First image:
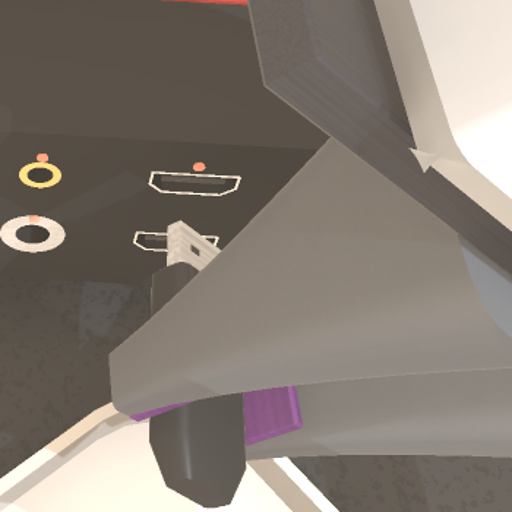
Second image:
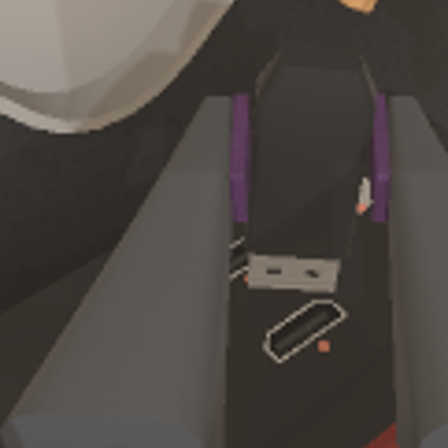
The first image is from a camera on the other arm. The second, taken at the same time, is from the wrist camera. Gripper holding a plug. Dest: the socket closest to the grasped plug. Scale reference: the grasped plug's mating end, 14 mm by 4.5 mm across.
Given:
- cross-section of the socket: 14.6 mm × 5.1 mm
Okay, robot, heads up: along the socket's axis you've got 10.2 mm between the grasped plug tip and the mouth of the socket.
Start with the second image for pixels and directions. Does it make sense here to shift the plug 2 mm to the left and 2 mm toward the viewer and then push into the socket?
Not yet. That move goes the wrong way. Swing the plug's rear end 3 degrees to the left, pivoting on its tip. Twist it 42 degrees anticlockwise, as seen from its rear end. Move the plug 2 mm to the right and 2 mm toward the viewer. Then push it straight in.
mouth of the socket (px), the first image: [193, 184]
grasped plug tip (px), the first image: [195, 242]
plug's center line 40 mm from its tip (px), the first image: [198, 461]
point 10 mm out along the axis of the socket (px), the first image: [197, 231]
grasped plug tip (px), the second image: [290, 279]
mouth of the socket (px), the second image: [302, 327]
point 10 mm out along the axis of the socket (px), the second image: [305, 290]
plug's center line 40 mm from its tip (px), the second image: [317, 87]
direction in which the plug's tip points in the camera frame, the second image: [-0.10, 0.73, 0.67]
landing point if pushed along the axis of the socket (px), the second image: [288, 317]
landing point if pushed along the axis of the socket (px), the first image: [191, 194]
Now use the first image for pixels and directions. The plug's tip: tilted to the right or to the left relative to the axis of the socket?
right
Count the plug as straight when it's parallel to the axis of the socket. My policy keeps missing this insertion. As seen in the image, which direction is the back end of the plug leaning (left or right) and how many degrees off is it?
Left, 3 degrees
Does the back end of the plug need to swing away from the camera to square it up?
Yes
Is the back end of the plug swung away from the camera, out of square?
No
